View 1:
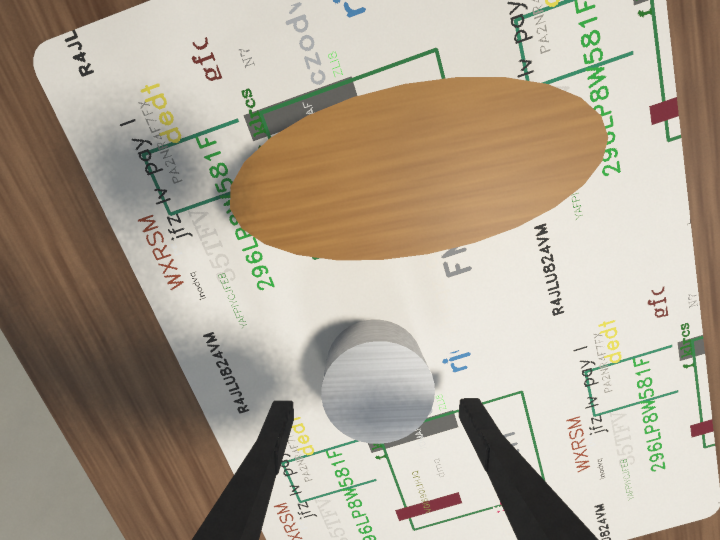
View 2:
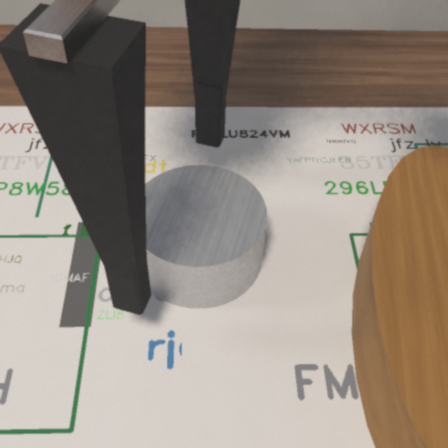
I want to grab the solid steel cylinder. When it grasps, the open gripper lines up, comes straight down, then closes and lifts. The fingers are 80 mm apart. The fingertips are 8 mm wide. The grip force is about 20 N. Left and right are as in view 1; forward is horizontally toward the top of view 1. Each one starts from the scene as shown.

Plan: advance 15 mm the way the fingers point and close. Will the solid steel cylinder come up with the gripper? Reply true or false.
true

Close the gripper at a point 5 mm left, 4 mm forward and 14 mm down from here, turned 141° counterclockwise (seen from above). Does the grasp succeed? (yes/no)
yes

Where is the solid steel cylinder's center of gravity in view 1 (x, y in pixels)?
(376, 378)

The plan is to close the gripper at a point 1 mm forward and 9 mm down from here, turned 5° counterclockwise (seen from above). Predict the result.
It's held firmly, and lifts cleanly.

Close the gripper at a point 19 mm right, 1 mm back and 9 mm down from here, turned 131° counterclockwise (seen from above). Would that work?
No.

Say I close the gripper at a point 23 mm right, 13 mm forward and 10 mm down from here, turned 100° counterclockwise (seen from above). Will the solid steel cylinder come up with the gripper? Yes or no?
No
